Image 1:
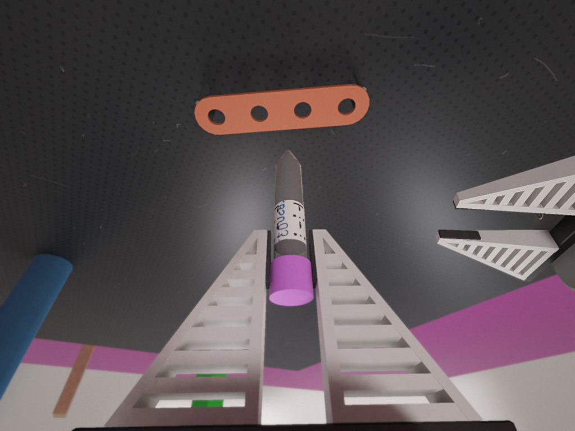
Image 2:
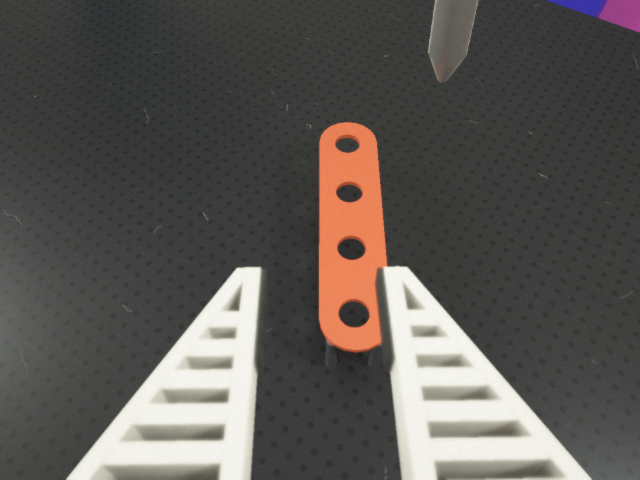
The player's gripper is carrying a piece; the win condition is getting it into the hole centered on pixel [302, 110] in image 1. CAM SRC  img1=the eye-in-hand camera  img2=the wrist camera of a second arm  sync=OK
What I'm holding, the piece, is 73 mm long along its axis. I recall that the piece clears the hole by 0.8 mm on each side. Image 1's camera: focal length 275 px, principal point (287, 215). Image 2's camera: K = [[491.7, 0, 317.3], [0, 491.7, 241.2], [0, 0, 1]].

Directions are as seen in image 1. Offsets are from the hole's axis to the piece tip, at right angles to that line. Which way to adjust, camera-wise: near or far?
Far.

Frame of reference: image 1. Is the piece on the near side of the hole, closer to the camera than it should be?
Yes

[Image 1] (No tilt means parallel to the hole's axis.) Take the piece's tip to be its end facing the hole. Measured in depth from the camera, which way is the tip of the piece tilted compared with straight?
Toward the camera

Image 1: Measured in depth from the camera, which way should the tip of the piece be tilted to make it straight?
Away from the camera

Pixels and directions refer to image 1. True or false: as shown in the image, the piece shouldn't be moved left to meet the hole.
True

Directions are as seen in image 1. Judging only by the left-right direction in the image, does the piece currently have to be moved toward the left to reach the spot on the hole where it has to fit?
No
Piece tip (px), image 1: (287, 152)
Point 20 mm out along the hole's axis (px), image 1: (304, 124)
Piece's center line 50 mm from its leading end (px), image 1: (289, 238)
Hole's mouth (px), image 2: (351, 247)
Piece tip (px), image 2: (442, 79)
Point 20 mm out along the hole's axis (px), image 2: (353, 223)
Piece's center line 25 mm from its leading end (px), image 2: (455, 9)
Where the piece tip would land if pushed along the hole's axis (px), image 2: (405, 228)
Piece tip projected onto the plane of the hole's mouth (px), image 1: (285, 76)

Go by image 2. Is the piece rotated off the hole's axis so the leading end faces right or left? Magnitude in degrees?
Right, 3°

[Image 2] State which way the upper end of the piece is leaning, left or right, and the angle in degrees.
Left, 3 degrees
